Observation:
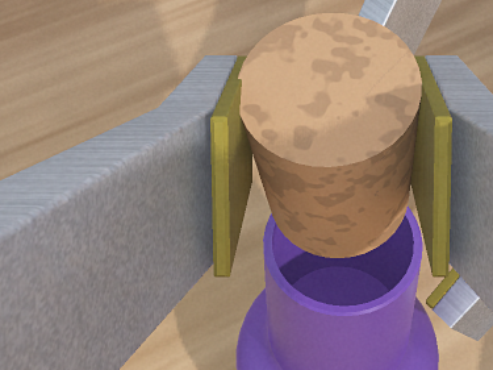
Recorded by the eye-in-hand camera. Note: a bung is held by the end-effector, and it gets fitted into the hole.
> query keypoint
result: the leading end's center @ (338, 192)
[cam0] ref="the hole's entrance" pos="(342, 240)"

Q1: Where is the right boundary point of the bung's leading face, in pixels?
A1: (408, 193)
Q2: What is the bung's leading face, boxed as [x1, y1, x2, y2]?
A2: [269, 132, 408, 258]
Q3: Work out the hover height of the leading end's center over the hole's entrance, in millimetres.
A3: 16.8 mm
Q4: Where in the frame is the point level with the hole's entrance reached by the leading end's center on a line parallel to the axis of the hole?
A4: (336, 250)
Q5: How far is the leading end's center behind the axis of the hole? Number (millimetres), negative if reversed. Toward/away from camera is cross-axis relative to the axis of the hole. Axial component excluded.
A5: -2.1
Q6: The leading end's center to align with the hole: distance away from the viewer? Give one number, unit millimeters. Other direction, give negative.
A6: 2.1
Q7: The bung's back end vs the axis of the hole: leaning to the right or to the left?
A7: left
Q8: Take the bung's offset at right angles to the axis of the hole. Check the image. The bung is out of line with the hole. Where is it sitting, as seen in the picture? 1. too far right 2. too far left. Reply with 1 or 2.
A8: 2
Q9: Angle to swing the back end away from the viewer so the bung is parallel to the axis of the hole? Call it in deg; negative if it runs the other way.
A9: 6
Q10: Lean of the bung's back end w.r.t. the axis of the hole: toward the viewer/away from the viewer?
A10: toward
